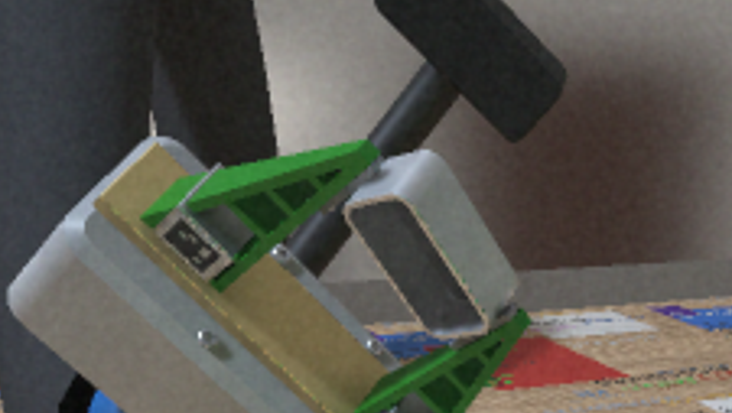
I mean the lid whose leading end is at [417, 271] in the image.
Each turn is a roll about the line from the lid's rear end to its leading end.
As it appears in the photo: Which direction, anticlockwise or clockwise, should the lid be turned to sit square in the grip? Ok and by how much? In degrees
anticlockwise, 16°

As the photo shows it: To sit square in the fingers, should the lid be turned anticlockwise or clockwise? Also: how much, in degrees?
anticlockwise, 16°

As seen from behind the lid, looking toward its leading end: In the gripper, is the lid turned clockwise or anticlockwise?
anticlockwise
